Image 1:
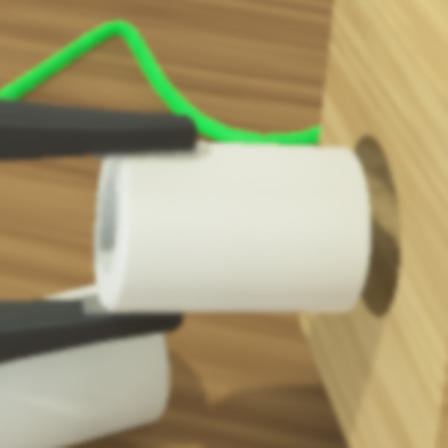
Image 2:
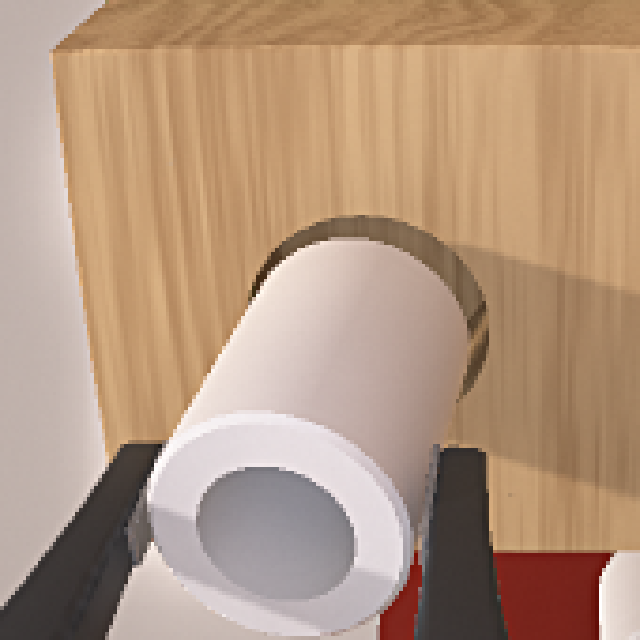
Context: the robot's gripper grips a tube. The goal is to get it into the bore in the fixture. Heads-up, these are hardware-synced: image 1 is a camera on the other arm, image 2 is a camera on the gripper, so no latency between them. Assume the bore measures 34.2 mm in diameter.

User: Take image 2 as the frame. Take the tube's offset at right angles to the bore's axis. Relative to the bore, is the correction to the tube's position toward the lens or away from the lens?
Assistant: Away from the lens

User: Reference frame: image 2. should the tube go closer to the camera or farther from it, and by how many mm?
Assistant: farther from the camera, 1.3 mm

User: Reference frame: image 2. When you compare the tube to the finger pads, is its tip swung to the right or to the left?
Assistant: Right

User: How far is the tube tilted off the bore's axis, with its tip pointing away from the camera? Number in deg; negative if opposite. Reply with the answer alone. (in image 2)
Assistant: -1

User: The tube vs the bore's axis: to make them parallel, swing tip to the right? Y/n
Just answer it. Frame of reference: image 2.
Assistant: No

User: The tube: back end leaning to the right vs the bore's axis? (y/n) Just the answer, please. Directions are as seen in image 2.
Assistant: No
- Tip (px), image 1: (342, 229)
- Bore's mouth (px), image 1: (371, 224)
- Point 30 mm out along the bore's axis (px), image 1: (220, 232)
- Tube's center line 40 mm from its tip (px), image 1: (137, 224)
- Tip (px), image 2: (359, 340)
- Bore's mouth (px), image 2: (367, 328)
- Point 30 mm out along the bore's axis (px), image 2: (337, 442)
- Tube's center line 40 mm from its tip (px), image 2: (287, 507)
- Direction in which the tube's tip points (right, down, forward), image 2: [0.08, -0.44, 0.89]
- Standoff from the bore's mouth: 0.0063 m
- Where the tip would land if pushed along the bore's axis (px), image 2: (364, 319)
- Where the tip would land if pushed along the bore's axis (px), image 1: (373, 227)
